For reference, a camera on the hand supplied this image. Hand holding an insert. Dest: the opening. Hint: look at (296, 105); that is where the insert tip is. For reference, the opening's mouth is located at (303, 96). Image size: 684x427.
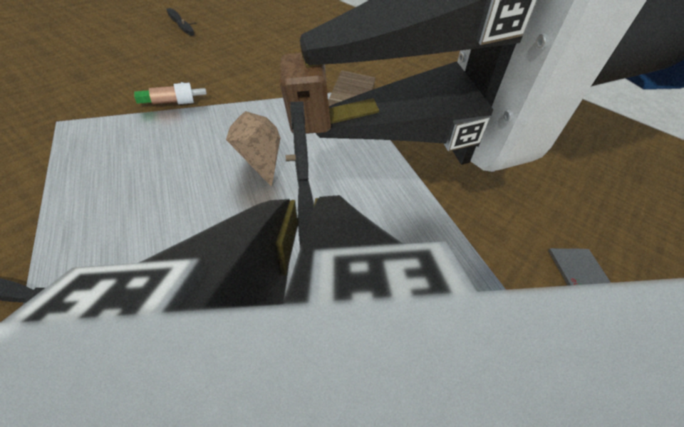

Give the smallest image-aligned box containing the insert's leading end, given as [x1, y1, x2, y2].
[290, 101, 303, 109]

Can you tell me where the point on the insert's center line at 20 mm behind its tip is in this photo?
(301, 157)

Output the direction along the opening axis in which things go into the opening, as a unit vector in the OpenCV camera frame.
[-0.07, -0.84, 0.54]

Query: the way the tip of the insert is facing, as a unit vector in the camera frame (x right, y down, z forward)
[-0.11, -0.94, 0.32]

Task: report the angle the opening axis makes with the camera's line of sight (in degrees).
39

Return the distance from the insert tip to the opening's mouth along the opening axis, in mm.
9.9

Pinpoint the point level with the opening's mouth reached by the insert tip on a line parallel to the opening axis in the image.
(296, 86)

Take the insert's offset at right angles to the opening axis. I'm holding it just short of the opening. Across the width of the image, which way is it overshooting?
To the left.

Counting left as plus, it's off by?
2.6 mm

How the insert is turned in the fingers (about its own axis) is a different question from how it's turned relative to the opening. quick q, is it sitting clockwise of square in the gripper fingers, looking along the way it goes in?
yes

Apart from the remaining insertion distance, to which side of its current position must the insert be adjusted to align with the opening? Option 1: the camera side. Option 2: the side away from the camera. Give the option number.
2

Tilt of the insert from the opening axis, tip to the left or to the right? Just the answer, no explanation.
Left

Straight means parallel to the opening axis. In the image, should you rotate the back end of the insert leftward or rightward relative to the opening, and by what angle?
Leftward, 3°

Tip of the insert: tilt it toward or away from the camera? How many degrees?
Away, 14°

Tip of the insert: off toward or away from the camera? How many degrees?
Toward, 14°

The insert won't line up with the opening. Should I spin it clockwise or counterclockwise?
Spin it 9° counterclockwise.
